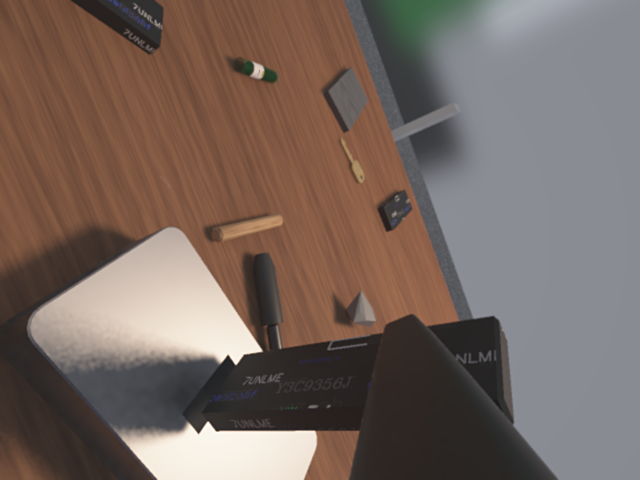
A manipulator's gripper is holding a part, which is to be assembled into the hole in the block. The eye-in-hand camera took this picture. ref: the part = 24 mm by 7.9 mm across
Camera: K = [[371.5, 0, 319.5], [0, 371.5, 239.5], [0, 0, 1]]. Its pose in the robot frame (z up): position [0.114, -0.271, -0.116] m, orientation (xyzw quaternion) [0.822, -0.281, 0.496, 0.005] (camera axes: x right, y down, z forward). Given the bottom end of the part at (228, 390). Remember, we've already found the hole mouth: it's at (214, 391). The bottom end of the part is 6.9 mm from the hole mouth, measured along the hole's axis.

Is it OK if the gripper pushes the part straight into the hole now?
Yes. It's lined up and straight, so guide it straight in.
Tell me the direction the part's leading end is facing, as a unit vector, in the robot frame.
[0.00, 0.01, -1.00]
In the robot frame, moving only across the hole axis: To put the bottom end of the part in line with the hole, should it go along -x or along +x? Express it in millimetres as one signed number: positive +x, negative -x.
+0.1
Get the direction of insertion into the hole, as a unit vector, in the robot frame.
[0.00, 0.00, -1.00]
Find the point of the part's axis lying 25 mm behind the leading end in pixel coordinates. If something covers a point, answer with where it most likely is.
(288, 385)
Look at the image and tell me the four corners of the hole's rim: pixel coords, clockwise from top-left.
(228, 353), (241, 372), (198, 435), (181, 414)
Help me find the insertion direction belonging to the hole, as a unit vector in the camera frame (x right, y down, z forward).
[-0.82, 0.27, 0.51]
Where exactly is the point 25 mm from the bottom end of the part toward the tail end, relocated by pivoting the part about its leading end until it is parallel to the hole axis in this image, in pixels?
(288, 384)
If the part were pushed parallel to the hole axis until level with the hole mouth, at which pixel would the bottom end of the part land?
(214, 391)
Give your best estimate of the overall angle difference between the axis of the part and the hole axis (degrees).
0
